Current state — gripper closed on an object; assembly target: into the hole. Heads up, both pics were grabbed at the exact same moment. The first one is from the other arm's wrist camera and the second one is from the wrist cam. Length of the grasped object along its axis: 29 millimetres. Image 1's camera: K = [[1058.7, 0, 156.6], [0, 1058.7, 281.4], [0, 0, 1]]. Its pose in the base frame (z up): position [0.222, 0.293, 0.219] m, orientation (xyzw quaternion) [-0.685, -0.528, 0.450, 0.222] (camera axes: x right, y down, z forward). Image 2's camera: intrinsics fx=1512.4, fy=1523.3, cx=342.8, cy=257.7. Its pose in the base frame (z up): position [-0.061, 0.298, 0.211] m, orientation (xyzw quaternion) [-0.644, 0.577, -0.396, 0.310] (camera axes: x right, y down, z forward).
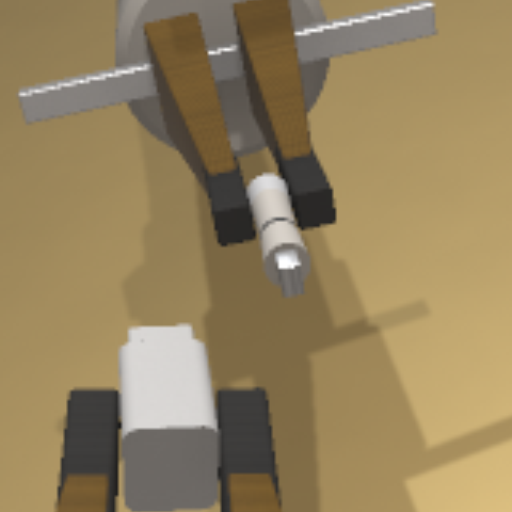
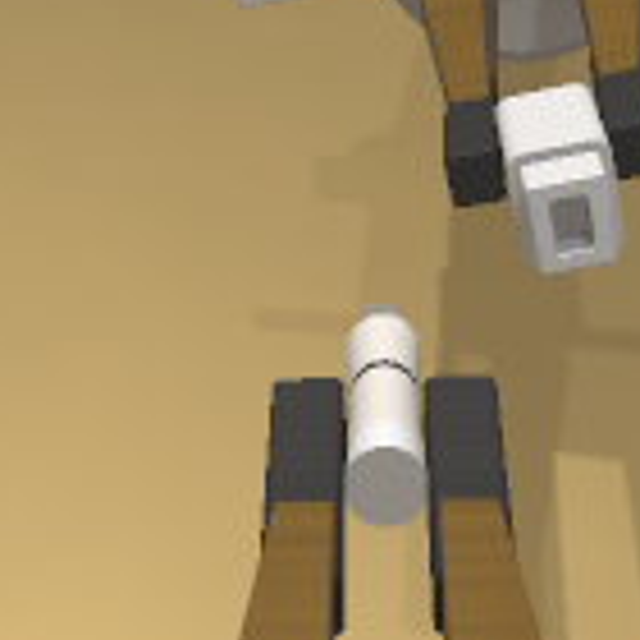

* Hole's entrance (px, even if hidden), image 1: [160, 357]
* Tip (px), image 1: [292, 281]
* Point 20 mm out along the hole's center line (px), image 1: [153, 282]
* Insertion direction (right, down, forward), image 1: [0.05, 0.56, -0.83]
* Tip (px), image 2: [383, 328]
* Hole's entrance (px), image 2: [572, 225]
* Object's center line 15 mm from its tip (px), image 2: [384, 405]
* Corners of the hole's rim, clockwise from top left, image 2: [548, 202], [586, 195], [595, 247], [558, 255]
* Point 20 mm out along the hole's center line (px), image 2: [595, 310]
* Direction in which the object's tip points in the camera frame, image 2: [0.01, -0.46, 0.89]
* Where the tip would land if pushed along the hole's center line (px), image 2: [381, 255]
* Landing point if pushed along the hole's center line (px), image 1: [310, 345]

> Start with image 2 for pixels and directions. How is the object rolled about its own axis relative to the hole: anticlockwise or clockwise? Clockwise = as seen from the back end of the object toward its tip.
Clockwise

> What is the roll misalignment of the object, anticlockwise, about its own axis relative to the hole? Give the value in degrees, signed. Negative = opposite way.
-11

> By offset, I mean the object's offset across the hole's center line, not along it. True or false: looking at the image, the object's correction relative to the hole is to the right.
True

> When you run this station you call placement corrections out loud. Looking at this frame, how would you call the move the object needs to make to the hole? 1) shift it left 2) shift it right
2

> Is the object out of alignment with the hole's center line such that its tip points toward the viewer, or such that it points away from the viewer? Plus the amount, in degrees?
0°

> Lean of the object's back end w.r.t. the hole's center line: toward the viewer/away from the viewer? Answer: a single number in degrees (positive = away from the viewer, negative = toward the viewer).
0

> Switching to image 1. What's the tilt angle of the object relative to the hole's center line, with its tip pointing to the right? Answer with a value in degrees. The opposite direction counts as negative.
0
